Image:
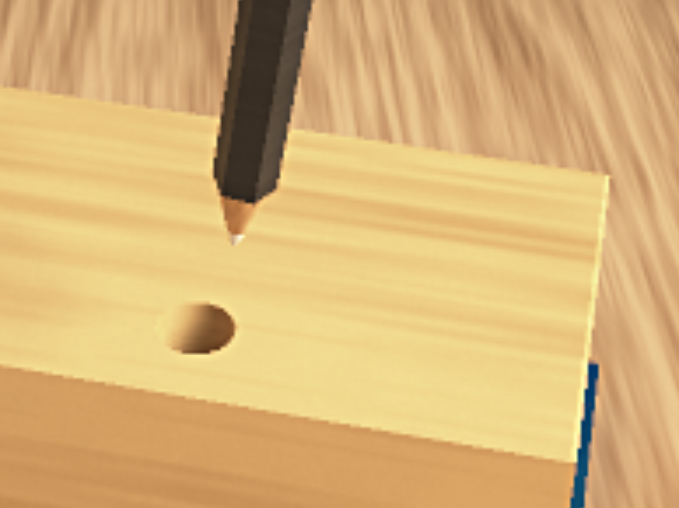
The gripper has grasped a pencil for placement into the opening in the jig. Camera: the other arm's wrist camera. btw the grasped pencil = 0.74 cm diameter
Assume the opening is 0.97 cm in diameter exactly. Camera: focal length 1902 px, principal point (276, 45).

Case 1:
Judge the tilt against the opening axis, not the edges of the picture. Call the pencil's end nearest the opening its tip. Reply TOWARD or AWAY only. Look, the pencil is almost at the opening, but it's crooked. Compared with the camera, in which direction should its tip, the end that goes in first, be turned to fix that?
TOWARD
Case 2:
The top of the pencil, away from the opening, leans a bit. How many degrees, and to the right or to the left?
5.9° to the right
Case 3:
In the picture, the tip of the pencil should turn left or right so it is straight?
right
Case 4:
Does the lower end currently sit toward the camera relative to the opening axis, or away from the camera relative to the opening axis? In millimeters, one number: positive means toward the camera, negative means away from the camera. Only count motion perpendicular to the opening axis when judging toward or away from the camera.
8.7
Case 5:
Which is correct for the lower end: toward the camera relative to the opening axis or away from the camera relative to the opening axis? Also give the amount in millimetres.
8.7 mm toward
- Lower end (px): (233, 243)
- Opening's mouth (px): (196, 327)
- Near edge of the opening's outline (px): (195, 354)
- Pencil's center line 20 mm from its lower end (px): (255, 115)
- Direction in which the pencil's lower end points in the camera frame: [-0.13, 0.75, 0.65]
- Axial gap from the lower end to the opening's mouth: 20.1 mm
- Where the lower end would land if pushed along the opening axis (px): (231, 376)
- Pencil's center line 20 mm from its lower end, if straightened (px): (236, 96)
